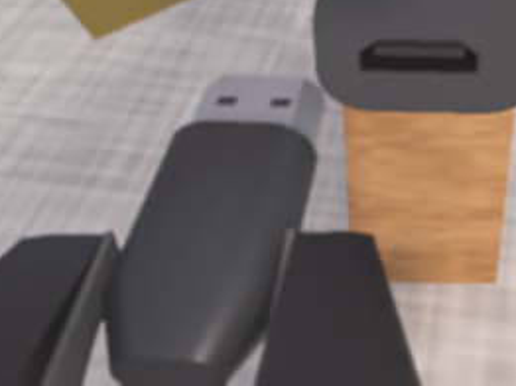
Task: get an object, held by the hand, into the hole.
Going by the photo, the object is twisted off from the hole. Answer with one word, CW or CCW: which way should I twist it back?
CW
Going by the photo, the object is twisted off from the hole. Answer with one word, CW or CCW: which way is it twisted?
CCW
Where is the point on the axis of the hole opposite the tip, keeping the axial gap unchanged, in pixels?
x=417, y=83
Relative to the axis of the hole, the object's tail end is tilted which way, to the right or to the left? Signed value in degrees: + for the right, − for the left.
-3
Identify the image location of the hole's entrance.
x=419, y=56
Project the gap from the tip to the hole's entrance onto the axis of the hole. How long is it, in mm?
4.7 mm
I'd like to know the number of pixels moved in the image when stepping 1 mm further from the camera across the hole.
6.1
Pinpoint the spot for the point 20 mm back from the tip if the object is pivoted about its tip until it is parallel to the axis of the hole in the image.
x=226, y=236
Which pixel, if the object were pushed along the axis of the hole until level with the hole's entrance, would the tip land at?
x=273, y=61
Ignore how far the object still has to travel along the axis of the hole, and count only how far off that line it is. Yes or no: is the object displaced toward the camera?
No
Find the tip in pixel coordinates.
x=266, y=88
